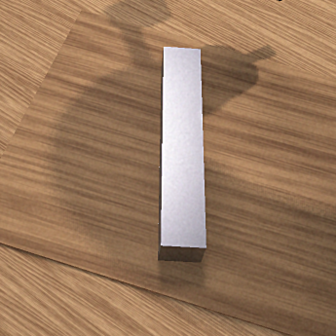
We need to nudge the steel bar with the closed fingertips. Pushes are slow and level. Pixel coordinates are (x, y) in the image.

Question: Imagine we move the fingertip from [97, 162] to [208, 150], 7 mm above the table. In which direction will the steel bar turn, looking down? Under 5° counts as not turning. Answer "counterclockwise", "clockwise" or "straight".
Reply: counterclockwise
